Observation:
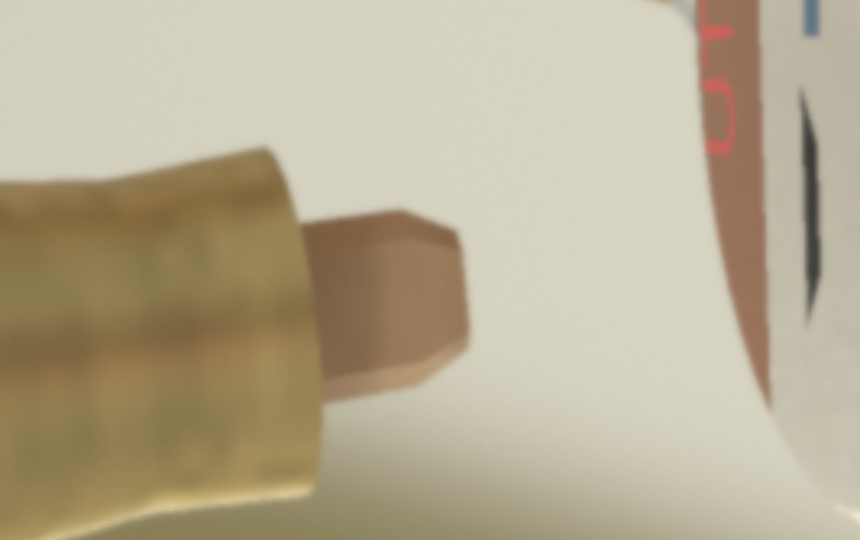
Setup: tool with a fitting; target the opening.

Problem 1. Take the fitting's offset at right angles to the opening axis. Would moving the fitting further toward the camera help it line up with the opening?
Yes

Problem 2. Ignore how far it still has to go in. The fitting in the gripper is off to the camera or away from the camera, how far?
Away from the camera, 6 mm.

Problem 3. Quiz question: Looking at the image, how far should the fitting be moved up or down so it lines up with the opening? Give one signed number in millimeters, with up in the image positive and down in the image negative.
+2 mm

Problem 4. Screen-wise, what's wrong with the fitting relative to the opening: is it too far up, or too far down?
It's too far down on the screen.

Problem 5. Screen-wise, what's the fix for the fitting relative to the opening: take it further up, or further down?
Take it further up on the screen.

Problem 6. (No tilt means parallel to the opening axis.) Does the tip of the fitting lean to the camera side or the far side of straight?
It leans to the far side, by 6°.

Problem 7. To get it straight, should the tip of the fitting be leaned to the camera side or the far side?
Lean it 6° to the camera side.

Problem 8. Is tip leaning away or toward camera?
away

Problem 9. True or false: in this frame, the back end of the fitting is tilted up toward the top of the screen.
False
